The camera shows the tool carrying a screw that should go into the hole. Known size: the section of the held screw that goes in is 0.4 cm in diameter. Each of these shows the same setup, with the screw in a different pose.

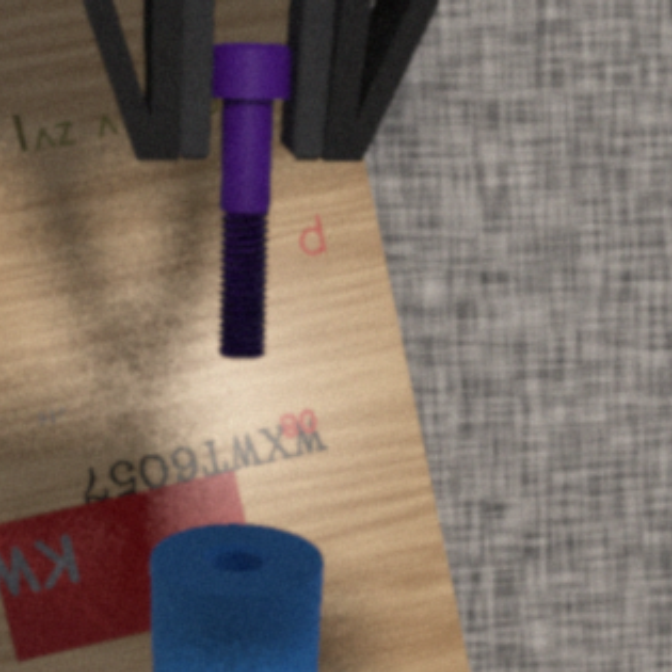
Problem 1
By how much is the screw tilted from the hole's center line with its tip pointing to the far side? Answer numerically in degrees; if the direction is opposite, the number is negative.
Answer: 0.0
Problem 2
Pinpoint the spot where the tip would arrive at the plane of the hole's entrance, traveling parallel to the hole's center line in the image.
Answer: [237, 556]

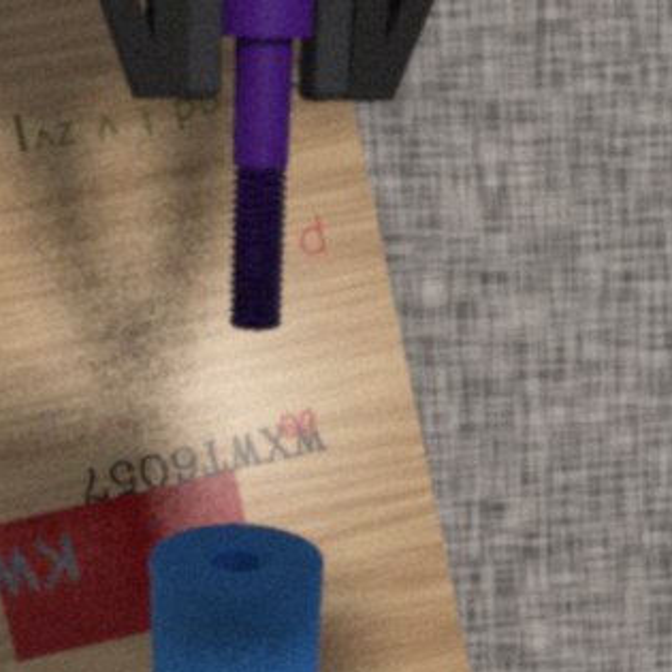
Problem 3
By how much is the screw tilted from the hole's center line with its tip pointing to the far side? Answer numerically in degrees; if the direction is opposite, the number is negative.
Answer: 3.5
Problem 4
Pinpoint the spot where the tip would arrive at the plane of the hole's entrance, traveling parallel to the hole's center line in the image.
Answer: [247, 589]

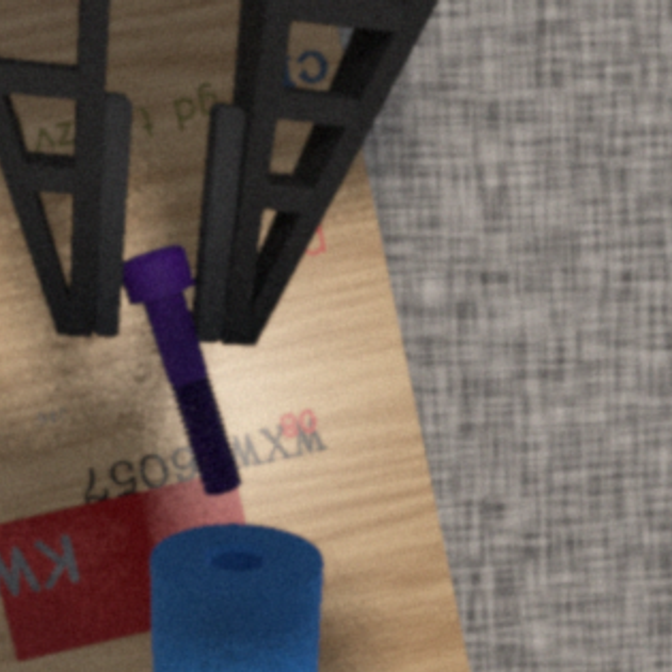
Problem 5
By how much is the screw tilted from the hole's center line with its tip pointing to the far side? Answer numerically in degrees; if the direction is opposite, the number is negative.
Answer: -0.6
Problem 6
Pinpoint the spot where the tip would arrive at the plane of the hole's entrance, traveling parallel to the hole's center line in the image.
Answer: [223, 516]

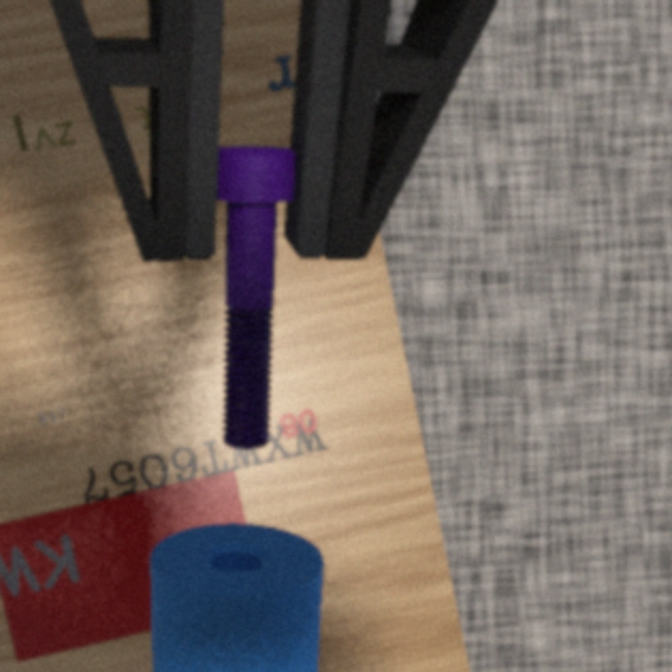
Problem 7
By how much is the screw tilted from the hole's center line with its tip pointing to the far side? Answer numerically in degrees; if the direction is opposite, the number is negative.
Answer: 0.0
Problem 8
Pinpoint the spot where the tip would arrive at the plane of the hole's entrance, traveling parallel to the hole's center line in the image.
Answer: [242, 565]

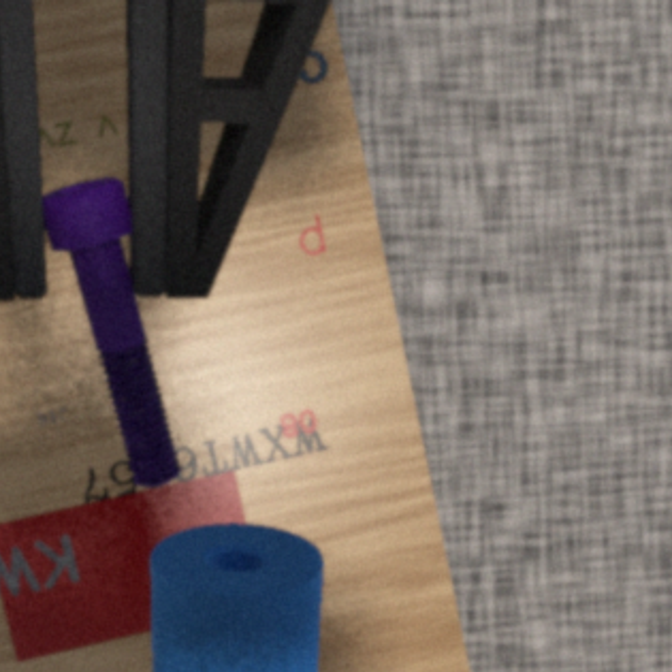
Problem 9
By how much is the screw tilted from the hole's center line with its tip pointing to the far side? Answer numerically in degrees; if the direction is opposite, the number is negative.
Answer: 4.2
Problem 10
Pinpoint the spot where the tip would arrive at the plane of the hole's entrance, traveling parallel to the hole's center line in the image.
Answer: [159, 580]

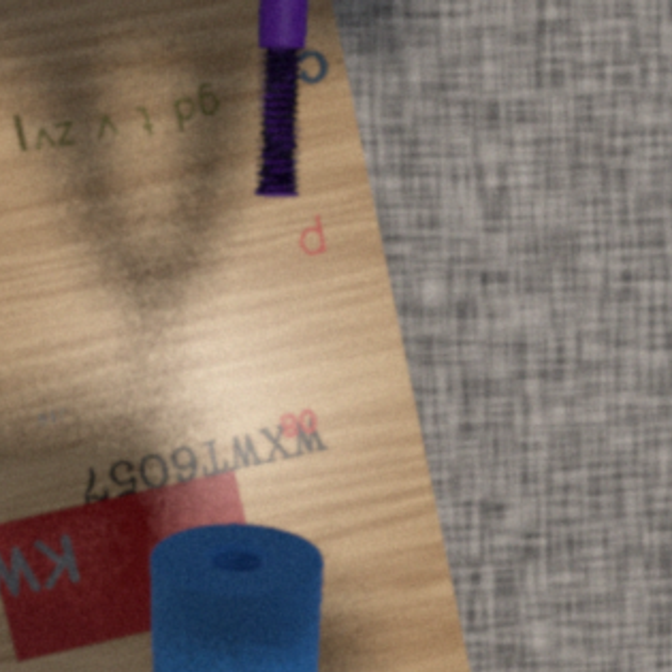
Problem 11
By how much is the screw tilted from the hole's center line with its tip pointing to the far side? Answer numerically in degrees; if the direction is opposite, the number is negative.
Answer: 0.0
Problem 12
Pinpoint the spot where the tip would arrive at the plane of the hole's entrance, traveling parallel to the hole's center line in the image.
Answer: [265, 522]

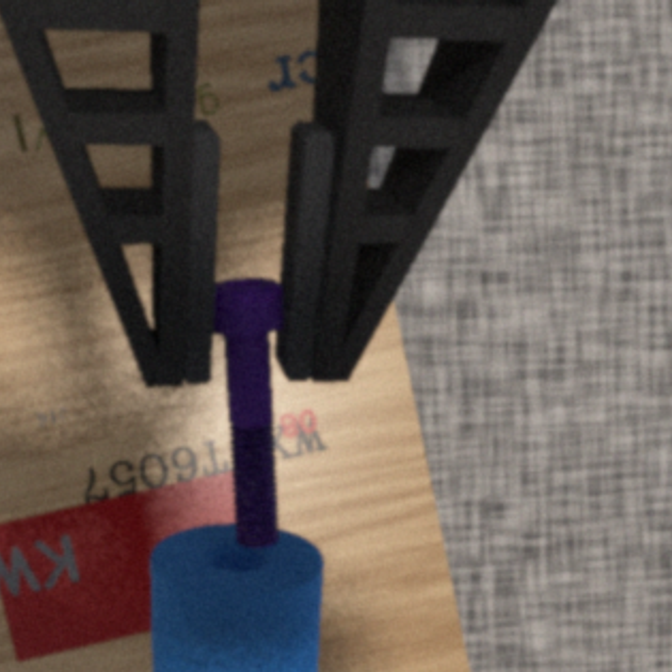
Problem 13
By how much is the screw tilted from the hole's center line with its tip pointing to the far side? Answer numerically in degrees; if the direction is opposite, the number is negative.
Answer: 0.5
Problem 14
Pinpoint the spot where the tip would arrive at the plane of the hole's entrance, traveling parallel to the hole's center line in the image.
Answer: [257, 548]

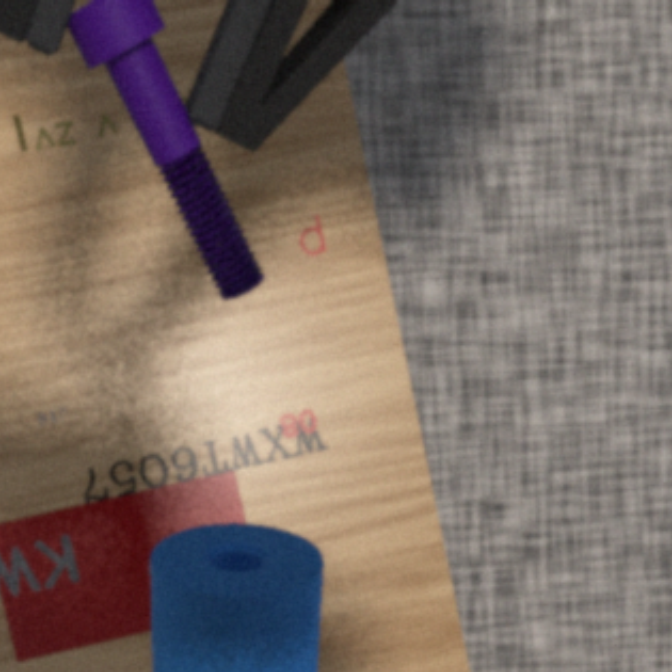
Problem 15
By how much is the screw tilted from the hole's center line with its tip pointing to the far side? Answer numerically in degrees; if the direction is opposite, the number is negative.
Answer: 7.5
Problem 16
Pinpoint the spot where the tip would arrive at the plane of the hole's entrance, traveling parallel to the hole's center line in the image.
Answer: [237, 557]
